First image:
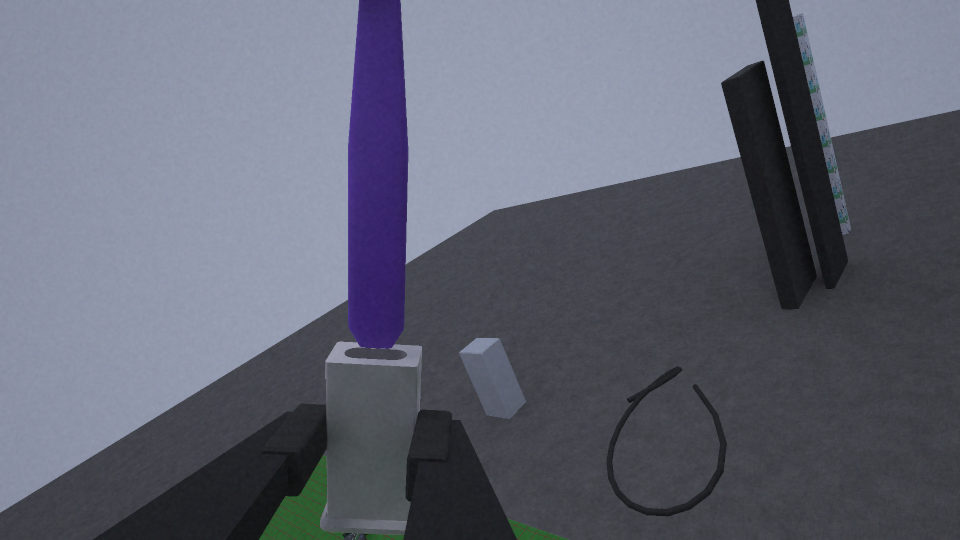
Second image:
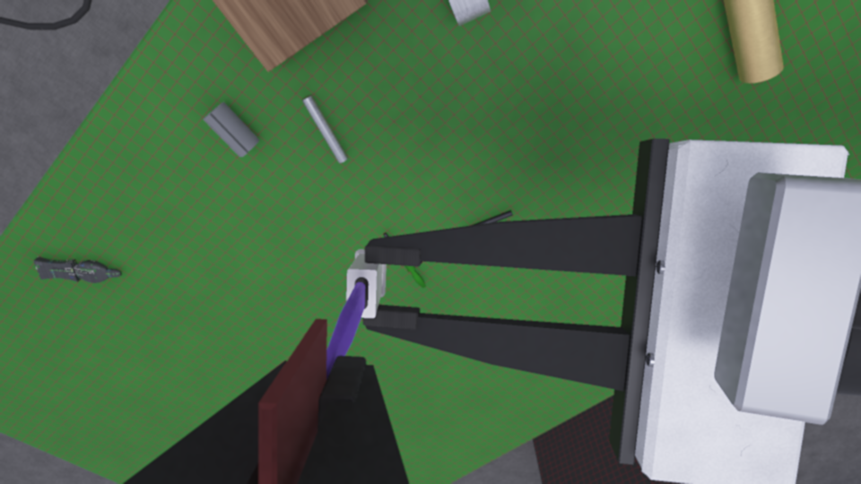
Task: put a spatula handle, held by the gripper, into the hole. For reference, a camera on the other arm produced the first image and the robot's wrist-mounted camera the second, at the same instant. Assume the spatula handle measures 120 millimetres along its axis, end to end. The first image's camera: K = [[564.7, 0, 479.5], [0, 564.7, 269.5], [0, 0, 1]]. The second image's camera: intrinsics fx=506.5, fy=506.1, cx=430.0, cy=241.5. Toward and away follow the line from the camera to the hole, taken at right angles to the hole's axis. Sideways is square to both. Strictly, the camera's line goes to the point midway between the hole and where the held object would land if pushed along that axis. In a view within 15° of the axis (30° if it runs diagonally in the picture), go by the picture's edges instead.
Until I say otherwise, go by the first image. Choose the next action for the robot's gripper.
It's lined up and straight, so slide it straight in.
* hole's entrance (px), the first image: [375, 353]
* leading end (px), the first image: [376, 346]
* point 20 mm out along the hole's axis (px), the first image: [377, 260]
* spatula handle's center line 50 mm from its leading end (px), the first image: [378, 92]
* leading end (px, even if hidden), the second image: [360, 294]
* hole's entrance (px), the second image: [361, 293]
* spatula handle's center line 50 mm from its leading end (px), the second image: [341, 339]
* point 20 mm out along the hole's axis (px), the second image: [354, 308]
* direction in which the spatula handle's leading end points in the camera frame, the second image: [-0.03, -0.14, 0.99]
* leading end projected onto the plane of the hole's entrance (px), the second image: [361, 293]
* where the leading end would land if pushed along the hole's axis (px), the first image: [375, 353]
